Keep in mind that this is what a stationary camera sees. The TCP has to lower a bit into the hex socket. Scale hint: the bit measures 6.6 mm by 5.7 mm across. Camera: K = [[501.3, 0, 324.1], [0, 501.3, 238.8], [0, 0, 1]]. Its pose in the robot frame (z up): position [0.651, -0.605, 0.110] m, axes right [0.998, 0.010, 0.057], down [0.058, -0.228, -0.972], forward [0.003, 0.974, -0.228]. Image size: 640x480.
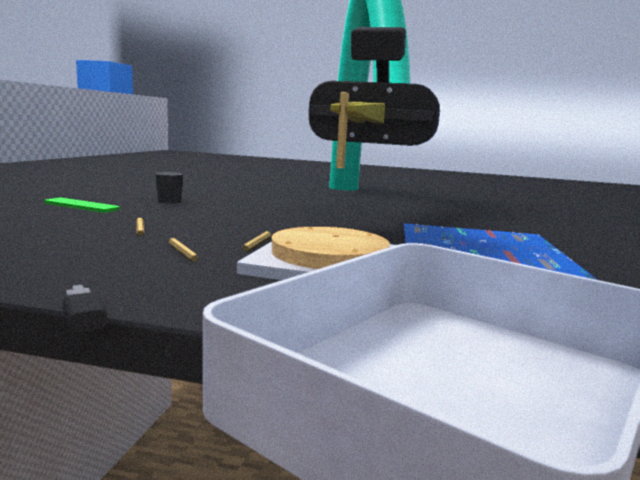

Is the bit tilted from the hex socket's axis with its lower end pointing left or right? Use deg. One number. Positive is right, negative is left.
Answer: 0

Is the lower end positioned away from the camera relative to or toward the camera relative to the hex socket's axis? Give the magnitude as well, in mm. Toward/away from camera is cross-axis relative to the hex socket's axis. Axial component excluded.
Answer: Unclear from this view: somewhere between 6.0 mm toward and 10.0 mm away. I'd look again from closer, or from another side.

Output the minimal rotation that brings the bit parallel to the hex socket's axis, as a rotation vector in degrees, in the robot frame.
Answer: [0, 0, 0]

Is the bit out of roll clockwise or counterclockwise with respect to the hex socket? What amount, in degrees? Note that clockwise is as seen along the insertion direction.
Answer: Hard to tell from this view: somewhere between 34 deg clockwise and 22 deg counterclockwise. I'd look again from closer, or from another side.

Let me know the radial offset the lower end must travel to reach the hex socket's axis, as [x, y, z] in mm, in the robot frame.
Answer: [0.2, 0.0, 0.0]

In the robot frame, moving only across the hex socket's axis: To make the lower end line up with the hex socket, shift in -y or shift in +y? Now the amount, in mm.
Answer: Unclear from this view: somewhere between 10.0 mm -y and 6.0 mm +y. I'd look again from closer, or from another side.

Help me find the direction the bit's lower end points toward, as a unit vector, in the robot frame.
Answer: [0.00, 0.00, -1.00]

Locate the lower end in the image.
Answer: (340, 167)

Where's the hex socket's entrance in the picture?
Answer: (336, 236)

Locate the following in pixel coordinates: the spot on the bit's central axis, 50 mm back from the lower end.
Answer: (344, 101)

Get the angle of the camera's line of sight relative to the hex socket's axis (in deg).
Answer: 77 deg

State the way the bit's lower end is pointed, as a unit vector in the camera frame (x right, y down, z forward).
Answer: [-0.06, 0.97, 0.23]

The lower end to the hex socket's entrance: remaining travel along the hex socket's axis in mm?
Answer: 55.3 mm

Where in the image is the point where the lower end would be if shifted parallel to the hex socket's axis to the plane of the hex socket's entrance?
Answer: (335, 236)

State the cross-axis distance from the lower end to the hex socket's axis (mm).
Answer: 0.2 mm
